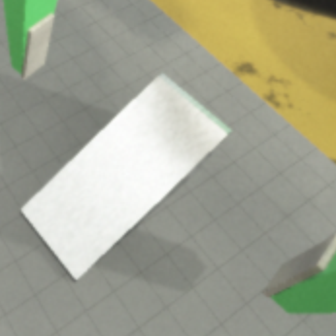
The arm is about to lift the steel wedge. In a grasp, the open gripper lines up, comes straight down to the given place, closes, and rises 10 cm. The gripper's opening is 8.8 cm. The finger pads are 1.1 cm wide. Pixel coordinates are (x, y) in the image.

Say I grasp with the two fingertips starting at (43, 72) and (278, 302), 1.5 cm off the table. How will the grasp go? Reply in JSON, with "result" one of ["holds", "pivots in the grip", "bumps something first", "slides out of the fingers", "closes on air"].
{"result": "holds"}
